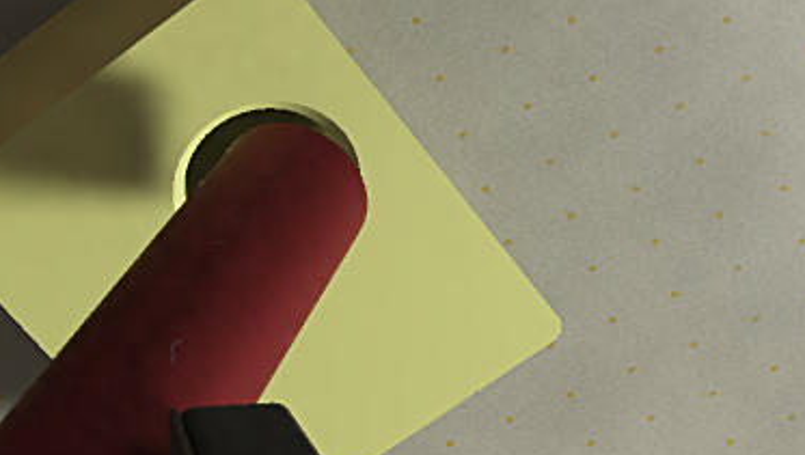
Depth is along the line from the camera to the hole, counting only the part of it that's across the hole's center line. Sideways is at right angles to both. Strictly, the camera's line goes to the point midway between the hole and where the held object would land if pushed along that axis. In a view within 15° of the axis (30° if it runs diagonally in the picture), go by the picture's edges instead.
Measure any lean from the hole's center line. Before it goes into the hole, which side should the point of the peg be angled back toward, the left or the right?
It should be angled back toward the left.

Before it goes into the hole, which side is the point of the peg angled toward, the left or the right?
It's angled toward the right.

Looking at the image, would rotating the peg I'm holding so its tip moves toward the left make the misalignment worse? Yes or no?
No

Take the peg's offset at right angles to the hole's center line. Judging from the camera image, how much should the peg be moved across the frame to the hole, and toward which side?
3 mm toward the left

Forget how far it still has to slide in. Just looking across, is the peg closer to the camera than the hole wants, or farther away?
closer

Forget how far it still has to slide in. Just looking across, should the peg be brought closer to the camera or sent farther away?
farther away
